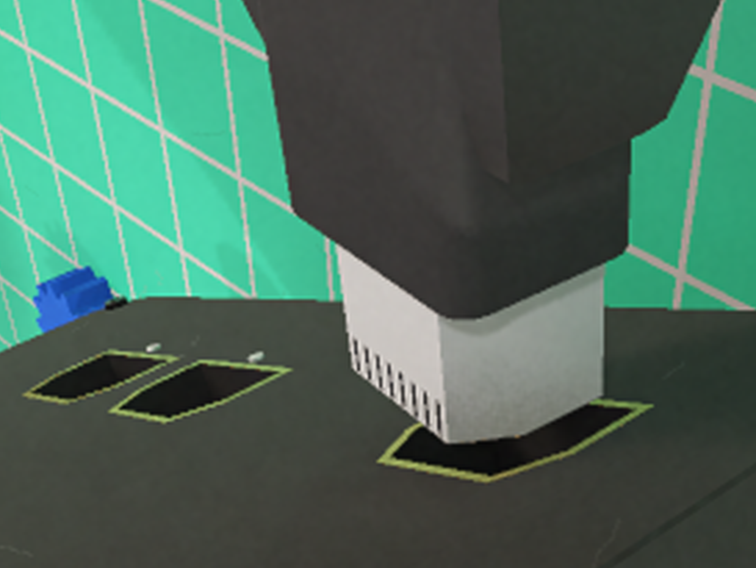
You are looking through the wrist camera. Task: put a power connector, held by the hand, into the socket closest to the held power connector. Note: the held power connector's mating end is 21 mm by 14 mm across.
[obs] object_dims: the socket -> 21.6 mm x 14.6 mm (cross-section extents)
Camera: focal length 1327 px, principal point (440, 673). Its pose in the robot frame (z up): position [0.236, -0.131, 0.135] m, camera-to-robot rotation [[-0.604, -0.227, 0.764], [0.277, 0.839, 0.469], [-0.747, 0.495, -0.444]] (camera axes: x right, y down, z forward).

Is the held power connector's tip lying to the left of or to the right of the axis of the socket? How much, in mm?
2 mm left
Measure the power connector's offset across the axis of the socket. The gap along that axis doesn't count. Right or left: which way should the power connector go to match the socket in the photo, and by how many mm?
Right, 2 mm
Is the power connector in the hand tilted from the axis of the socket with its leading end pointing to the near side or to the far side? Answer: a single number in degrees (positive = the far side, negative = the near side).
18
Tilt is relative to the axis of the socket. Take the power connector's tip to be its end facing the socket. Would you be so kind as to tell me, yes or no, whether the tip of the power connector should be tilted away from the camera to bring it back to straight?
No
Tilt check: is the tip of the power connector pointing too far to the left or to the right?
left
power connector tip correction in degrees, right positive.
10
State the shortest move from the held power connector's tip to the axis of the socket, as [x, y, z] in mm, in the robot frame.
[-0.7, 0.0, -1.4]
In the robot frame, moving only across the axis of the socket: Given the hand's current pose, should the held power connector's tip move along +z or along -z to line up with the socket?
-z
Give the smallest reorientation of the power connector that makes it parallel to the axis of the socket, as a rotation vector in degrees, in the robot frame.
[2, 0, 20]
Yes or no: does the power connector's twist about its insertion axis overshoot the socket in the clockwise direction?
Yes
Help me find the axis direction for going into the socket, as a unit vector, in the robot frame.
[0.00, 1.00, 0.00]
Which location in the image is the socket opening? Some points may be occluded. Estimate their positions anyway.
(497, 433)
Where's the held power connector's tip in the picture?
(464, 376)
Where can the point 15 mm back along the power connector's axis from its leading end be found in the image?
(453, 217)
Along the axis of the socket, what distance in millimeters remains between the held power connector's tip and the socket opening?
6 mm
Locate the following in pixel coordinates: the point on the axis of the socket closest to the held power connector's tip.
(480, 370)
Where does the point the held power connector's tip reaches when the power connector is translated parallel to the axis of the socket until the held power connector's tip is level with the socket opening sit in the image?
(482, 438)
